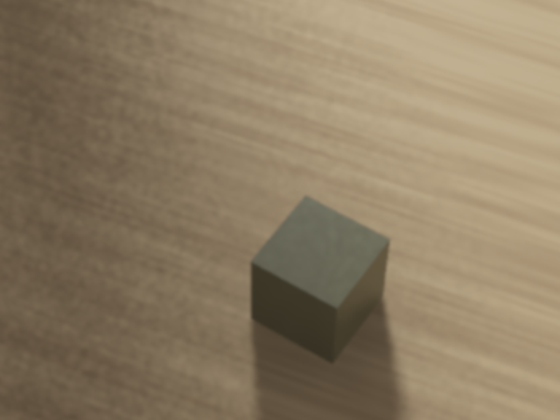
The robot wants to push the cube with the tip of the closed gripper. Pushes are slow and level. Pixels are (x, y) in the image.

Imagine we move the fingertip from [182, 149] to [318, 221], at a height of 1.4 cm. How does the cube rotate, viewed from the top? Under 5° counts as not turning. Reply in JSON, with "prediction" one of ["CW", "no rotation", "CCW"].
{"prediction": "CW"}
